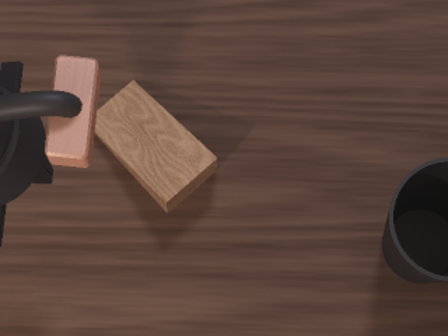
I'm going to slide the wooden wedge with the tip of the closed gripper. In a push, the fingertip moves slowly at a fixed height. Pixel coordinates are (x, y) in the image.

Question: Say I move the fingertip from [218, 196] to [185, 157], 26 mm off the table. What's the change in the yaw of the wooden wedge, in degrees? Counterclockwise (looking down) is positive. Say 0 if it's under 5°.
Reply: 7
